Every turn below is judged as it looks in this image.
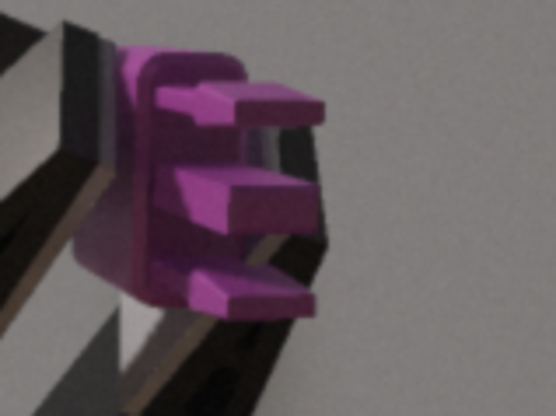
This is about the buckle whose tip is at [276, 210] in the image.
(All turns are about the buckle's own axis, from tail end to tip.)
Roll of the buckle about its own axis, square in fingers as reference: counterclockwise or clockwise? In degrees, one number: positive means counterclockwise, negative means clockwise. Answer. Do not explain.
+20

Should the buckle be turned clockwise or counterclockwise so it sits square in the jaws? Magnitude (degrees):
20 degrees clockwise
